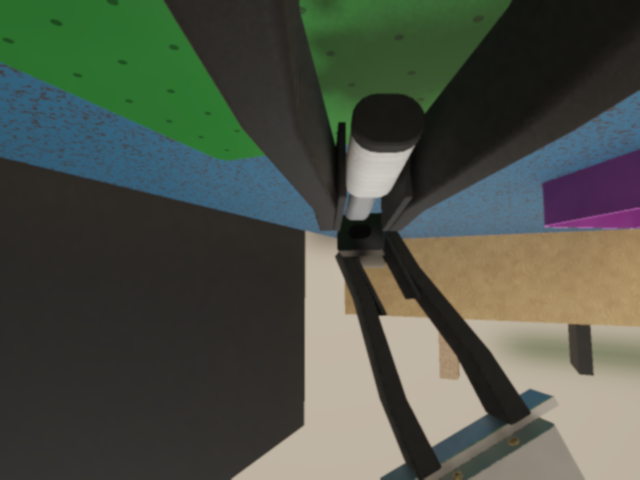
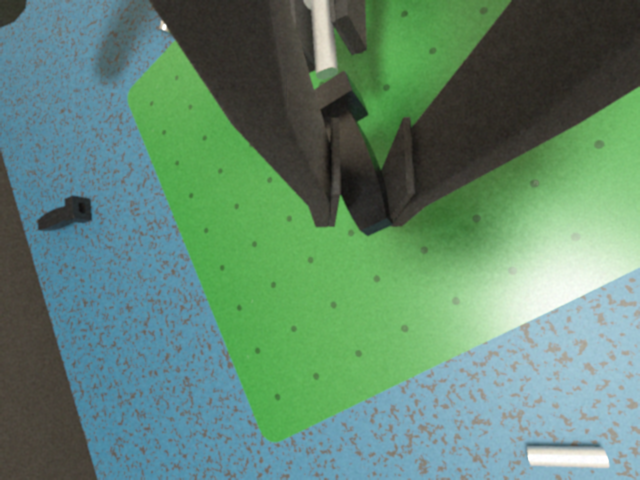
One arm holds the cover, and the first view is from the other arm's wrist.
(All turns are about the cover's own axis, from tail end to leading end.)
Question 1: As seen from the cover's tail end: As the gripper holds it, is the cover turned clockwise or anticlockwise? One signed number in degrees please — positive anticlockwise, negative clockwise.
30
